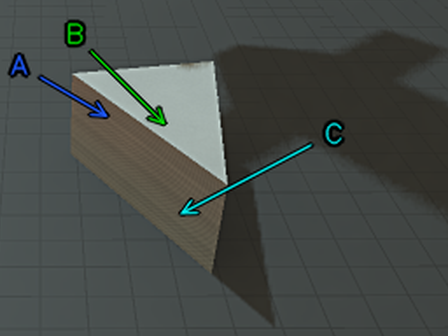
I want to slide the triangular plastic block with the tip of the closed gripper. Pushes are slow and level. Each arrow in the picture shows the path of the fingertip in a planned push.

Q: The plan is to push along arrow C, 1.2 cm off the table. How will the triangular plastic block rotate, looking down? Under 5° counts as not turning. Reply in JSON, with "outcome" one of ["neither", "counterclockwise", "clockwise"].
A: {"outcome": "clockwise"}

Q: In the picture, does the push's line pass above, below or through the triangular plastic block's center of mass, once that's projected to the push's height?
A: Below it

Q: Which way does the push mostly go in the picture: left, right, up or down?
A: left

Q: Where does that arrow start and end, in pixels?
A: From (311, 145) to (182, 213)
